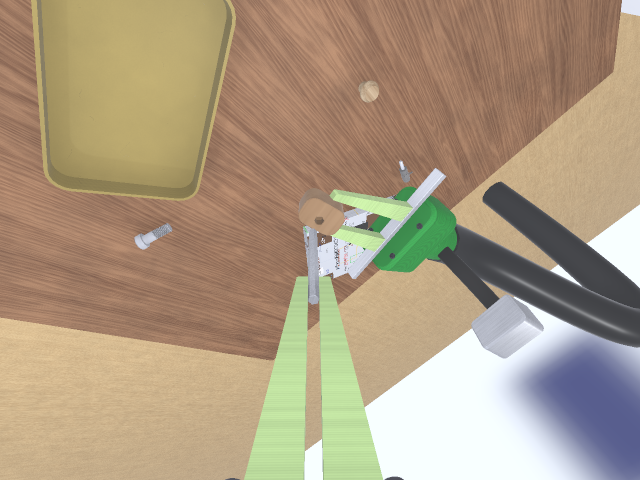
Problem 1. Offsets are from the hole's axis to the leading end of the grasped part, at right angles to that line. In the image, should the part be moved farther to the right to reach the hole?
Yes
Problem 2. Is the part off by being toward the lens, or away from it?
Away from the lens, 6 mm.
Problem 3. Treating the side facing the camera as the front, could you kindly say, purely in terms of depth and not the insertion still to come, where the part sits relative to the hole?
Behind it
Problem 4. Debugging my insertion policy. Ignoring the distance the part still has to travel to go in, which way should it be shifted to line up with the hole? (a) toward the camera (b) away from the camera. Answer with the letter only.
a
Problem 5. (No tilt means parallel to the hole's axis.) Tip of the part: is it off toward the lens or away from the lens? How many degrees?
Away from the lens, 6°
